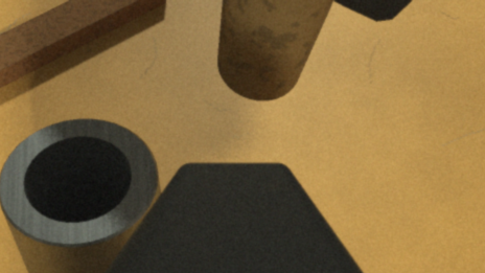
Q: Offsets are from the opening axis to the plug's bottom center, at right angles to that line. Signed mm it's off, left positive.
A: -31.3 mm

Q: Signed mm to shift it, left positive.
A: 31.3 mm

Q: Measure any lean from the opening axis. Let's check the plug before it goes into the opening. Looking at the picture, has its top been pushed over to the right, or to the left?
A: Right

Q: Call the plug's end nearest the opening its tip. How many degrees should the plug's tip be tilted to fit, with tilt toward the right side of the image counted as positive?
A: 7°

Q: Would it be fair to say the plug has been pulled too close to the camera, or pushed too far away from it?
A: pushed

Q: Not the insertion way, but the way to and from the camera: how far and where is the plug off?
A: 17.1 mm too far from the camera

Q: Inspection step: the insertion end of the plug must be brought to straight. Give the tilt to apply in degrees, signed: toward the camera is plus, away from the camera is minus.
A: 11°

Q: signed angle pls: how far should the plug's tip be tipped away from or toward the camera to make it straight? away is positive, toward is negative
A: -11°
